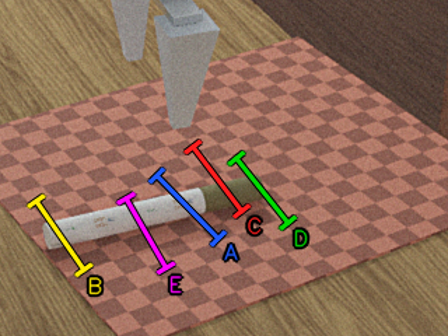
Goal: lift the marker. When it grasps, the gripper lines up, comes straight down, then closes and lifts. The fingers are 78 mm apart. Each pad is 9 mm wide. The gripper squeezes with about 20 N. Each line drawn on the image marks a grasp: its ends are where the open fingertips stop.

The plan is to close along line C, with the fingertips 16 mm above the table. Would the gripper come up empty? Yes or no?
Yes
